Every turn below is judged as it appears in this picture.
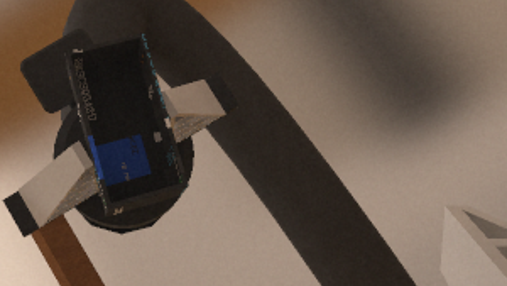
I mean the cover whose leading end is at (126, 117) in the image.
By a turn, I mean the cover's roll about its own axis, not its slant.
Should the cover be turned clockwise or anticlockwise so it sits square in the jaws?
anticlockwise
